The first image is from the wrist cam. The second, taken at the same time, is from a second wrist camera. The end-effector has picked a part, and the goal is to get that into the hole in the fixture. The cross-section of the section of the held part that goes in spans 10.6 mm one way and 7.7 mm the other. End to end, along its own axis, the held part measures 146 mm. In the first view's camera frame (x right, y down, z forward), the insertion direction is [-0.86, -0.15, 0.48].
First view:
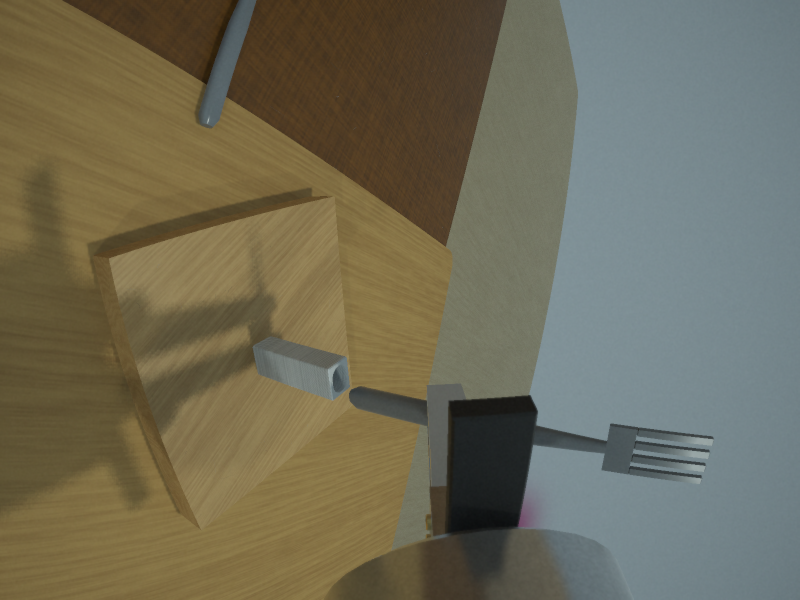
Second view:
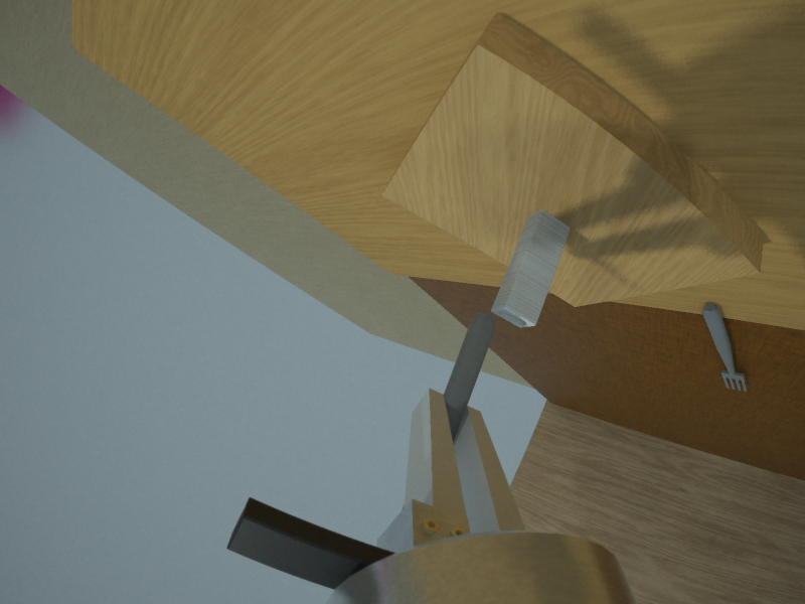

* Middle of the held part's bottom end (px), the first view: (352, 395)
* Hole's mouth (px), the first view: (339, 378)
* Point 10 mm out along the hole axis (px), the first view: (359, 384)
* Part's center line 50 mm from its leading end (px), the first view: (457, 419)
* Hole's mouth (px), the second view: (512, 318)
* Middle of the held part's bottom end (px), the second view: (486, 314)
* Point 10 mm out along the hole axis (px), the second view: (503, 341)
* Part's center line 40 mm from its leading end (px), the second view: (452, 408)
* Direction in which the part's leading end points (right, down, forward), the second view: [0.36, -0.91, 0.19]
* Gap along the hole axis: 2.8 mm
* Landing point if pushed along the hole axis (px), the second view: (489, 308)
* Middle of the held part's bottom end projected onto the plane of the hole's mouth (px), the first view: (347, 394)
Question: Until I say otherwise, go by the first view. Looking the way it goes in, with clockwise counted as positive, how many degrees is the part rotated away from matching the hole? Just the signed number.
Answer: +6
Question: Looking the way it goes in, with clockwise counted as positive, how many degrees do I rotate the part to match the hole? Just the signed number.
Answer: -6
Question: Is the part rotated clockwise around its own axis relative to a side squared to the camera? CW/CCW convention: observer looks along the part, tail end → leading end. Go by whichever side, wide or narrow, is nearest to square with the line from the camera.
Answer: No
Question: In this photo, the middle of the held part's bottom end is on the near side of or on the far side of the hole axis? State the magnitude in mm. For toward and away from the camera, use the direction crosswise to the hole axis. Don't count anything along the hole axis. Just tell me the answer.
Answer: Far side, 8.9 mm
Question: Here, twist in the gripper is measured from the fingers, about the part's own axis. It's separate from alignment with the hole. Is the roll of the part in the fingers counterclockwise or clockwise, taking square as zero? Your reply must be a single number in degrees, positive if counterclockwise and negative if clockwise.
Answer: -6
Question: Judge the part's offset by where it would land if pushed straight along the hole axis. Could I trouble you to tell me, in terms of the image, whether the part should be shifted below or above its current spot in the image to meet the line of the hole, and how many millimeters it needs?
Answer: Above, 5.5 mm
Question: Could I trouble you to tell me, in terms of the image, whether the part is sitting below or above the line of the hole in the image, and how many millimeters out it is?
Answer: Below, 5.5 mm
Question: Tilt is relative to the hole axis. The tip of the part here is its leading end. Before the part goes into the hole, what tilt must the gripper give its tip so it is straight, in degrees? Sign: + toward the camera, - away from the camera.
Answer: +2°
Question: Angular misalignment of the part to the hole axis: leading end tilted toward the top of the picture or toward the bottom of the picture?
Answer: Down
